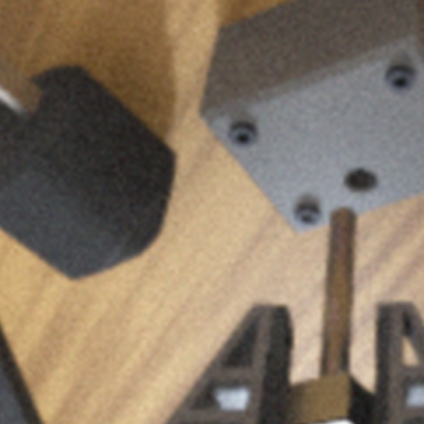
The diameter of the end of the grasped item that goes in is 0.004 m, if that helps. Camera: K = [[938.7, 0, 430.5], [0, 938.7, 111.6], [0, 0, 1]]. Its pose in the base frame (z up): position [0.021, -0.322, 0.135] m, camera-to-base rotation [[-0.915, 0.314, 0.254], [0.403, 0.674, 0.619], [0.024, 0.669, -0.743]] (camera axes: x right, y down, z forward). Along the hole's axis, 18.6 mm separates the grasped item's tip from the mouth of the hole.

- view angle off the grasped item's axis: 53.5°
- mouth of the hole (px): (360, 181)
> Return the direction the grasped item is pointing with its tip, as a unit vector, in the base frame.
[-0.04, -0.08, -1.00]
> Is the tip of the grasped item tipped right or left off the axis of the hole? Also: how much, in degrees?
0.0°
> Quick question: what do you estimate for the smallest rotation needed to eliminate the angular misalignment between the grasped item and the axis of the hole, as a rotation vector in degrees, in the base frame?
[5, -3, 0]
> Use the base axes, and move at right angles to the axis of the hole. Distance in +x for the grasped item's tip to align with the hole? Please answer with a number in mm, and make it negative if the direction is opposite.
+4
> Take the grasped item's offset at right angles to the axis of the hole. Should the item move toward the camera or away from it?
away
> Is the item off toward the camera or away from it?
toward
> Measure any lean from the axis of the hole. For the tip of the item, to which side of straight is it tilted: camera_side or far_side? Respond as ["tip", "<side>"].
["tip", "camera_side"]
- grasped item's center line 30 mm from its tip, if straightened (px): (332, 395)
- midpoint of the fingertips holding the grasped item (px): (334, 316)
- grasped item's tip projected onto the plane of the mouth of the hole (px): (348, 125)
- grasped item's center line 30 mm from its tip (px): (332, 406)
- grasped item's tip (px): (343, 212)
